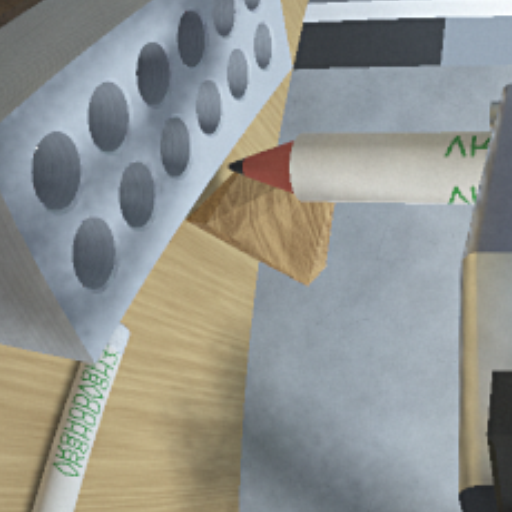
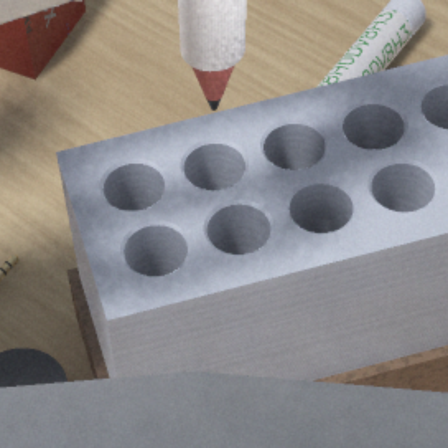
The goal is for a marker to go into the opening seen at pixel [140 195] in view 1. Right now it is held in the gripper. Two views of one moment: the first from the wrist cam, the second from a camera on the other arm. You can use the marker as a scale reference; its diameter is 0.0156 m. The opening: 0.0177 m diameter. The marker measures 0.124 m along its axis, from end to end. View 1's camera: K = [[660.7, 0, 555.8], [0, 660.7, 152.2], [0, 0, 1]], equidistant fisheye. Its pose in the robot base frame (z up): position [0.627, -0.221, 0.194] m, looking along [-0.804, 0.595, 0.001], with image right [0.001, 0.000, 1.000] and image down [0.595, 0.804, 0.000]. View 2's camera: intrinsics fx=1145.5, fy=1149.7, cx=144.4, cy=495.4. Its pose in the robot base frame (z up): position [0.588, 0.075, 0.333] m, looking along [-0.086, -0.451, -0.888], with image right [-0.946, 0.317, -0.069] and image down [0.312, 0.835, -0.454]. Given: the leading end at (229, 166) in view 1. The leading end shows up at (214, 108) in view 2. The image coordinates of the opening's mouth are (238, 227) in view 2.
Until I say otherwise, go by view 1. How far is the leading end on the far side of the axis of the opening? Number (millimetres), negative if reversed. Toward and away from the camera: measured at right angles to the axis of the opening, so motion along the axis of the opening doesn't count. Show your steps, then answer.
View 1: leading end at (229, 166), opening at (140, 195)
View 2: leading end at (214, 108), opening at (238, 227)
Let g be the gap along the axis, d the offset away from view 1's camera, and s the offset downward in view 1
s ≈ -7.5 mm
In view 1 it looks 21.7 mm out along the axis: 0.81 g + 0.59 d + 0.01 s = 21.7
In view 2 it looks -6.5 mm across the axis (right is positive): 0.95 d - 0.32 s = -6.5
Solving: g = 33.7 mm, d = -9.4 mm
Answer: -9.4
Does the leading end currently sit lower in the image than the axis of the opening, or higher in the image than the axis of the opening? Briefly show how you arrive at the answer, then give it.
Leading end at (229, 166), opening at (140, 195)
Gap along the axis ≈ 33.7 mm
Pushed straight in, it lands at (120, 165)
Its miss has a component of 28.9 px up in the image
Scale that way ≈ 3.85 px/mm
Offset = 28.9 / 3.85 = 7.5 mm
Answer: Higher
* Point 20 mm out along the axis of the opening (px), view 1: (200, 196)
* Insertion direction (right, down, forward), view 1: [-1.00, 0.00, 0.00]
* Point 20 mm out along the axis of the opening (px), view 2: (239, 176)
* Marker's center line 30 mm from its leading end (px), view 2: (212, 10)
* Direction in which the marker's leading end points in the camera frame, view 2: [0.07, 0.45, 0.89]
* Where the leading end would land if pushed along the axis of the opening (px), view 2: (215, 199)
